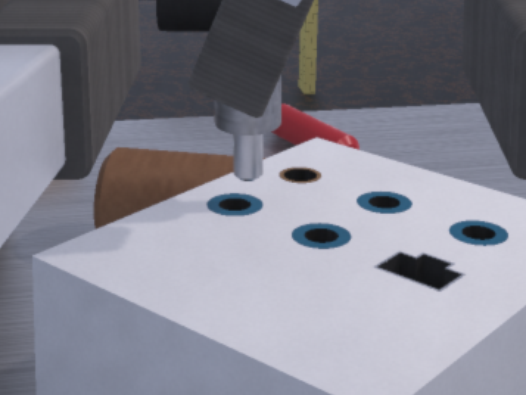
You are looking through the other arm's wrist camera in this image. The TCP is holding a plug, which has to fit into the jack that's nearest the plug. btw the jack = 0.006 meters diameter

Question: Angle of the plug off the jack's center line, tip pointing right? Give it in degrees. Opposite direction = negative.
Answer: 1

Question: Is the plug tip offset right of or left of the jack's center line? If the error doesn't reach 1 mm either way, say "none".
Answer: right
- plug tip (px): (248, 176)
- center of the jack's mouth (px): (234, 204)
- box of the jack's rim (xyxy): [218, 198, 251, 211]
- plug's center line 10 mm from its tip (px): (248, 126)
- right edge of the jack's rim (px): (251, 204)
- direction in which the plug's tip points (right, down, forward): [-0.01, 0.95, 0.30]
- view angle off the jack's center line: 67 deg
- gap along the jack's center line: 5.8 mm
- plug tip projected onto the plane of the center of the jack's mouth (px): (247, 205)
